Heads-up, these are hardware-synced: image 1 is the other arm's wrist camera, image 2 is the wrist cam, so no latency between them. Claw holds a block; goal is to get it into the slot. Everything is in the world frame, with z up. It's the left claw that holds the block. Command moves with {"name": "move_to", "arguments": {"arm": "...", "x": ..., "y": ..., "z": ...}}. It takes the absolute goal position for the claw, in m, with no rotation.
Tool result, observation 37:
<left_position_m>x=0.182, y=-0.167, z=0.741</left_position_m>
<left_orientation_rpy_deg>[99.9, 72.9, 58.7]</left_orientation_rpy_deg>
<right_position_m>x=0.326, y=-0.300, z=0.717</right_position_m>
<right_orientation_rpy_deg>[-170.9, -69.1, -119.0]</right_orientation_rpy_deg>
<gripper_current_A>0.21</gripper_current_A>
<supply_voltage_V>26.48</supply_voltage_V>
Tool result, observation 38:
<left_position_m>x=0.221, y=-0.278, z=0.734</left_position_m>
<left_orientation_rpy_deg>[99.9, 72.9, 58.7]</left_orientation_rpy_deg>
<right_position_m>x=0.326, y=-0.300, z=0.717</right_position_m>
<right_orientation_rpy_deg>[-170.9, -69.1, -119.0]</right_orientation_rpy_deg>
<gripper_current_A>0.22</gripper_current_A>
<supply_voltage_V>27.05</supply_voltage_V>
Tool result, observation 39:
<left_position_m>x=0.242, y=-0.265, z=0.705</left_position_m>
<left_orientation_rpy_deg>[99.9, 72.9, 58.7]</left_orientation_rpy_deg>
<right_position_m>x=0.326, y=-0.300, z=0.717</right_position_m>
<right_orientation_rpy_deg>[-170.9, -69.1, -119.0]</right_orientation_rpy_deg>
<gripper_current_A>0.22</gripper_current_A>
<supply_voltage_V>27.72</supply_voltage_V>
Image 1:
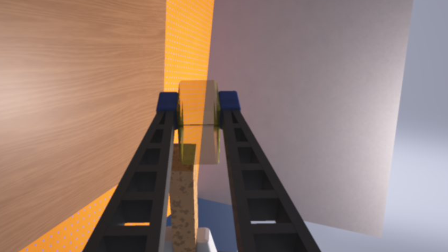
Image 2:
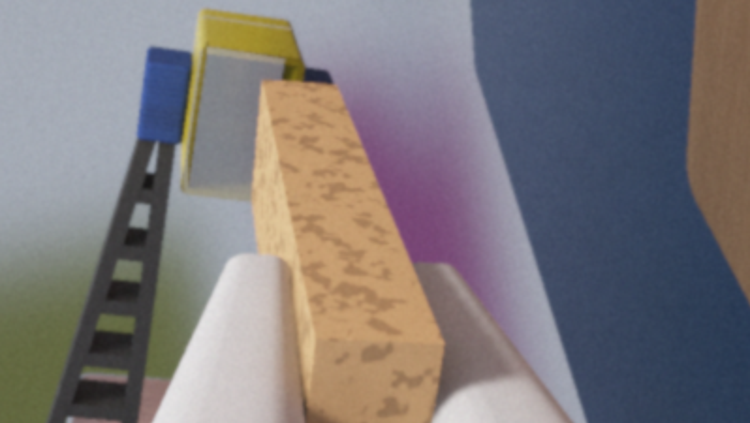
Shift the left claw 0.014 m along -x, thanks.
{"name": "move_to", "arguments": {"arm": "left", "x": 0.228, "y": -0.265, "z": 0.705}}

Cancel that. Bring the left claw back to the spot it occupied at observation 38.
{"name": "move_to", "arguments": {"arm": "left", "x": 0.221, "y": -0.278, "z": 0.734}}
